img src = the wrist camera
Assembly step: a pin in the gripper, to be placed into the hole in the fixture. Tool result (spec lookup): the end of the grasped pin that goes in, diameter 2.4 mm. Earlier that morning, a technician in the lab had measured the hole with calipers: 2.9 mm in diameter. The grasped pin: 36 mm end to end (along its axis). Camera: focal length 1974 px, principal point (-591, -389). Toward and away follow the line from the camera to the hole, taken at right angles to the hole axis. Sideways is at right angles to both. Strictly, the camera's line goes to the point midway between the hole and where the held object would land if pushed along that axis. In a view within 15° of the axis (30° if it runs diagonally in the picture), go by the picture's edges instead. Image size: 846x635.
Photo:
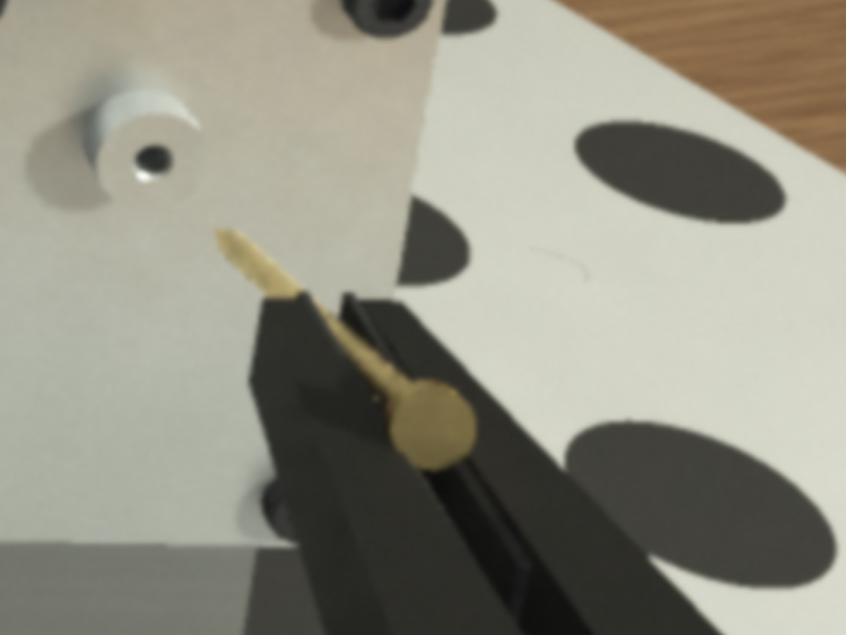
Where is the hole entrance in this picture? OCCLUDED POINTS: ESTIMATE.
(153, 162)
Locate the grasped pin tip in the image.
(215, 229)
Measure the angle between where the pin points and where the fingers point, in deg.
18°
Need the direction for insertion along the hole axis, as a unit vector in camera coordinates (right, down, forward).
[0.03, -0.30, 0.95]
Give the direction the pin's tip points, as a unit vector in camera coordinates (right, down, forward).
[0.03, -0.03, 1.00]
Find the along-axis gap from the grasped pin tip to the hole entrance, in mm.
8 mm
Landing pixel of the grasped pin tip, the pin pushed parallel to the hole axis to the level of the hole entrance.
(179, 169)
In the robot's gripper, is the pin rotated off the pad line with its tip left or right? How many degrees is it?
right, 1°
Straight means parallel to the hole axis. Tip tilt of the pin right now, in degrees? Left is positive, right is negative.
+8°
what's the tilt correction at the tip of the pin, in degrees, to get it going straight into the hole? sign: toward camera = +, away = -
+14°
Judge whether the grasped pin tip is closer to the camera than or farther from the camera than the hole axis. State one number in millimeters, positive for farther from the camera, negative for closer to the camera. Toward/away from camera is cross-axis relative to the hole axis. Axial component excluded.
2
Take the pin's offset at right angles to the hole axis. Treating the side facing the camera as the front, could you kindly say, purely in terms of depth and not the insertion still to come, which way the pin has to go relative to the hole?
Toward the front
